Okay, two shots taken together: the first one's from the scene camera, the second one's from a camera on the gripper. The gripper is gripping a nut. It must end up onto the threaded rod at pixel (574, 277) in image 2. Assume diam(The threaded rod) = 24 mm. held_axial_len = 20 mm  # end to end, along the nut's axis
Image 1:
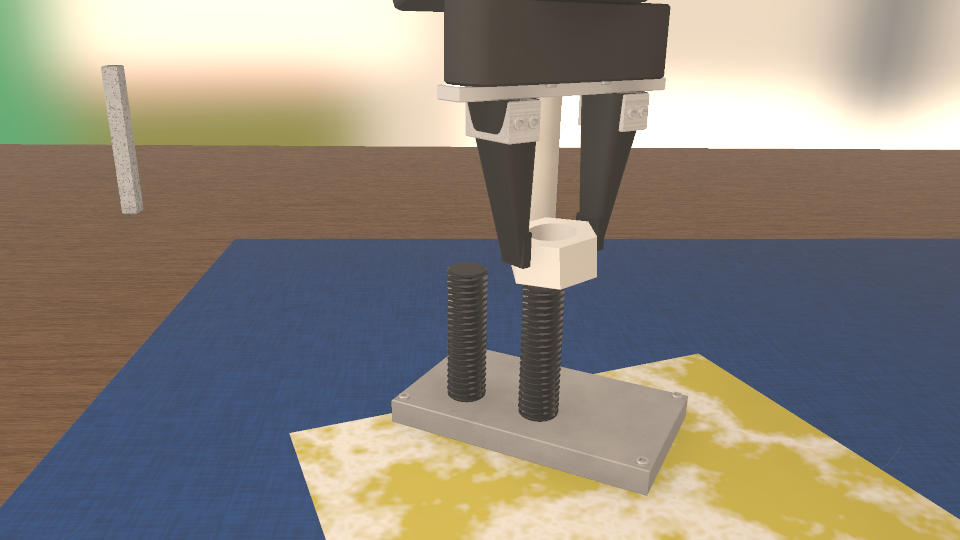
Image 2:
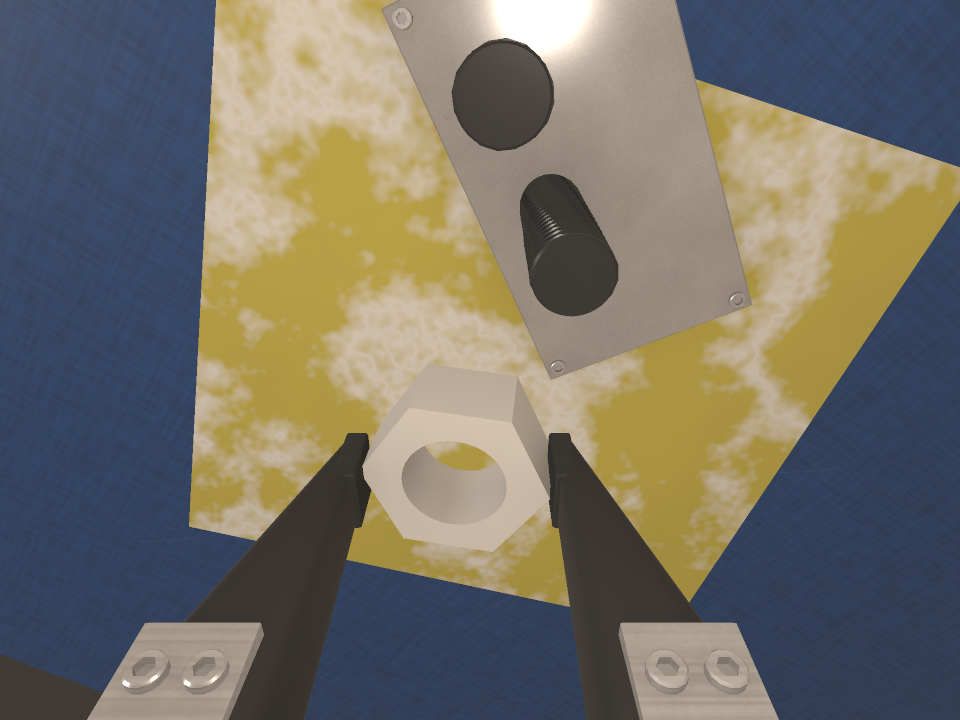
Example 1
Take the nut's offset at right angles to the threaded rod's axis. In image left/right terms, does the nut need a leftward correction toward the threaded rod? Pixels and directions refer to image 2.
No
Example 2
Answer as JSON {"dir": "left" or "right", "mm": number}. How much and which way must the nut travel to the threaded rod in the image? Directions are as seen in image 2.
{"dir": "right", "mm": 31.4}
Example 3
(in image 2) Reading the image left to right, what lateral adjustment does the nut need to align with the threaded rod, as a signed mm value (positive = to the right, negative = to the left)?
+31.4 mm
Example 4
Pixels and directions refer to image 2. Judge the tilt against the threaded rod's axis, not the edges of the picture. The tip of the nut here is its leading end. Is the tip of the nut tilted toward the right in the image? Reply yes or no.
yes
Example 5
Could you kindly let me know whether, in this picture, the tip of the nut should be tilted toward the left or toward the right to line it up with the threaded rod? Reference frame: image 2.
The tip should be tilted toward the left.
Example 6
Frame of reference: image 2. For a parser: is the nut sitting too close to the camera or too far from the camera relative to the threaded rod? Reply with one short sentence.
It is too far from the camera.
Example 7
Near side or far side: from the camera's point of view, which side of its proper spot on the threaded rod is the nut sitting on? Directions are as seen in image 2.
Far side
